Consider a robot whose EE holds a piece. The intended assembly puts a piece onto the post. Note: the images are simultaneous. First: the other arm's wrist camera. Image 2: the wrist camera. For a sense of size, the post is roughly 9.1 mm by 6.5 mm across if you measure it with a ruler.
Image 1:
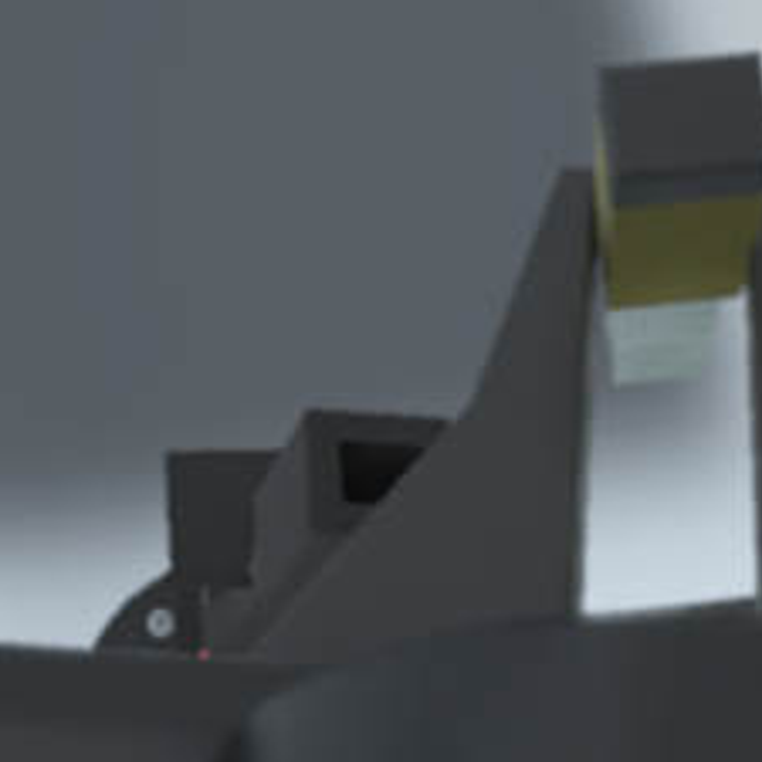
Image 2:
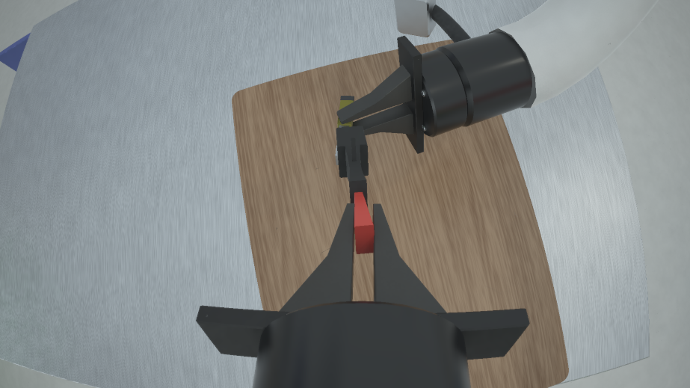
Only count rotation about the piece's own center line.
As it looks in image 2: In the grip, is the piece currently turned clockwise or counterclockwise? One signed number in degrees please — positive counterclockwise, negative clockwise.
2
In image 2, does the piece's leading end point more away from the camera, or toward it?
Away
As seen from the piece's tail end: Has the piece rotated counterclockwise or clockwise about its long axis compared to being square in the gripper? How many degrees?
2° counterclockwise
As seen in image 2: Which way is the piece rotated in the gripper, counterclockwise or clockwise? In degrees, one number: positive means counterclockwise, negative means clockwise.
2
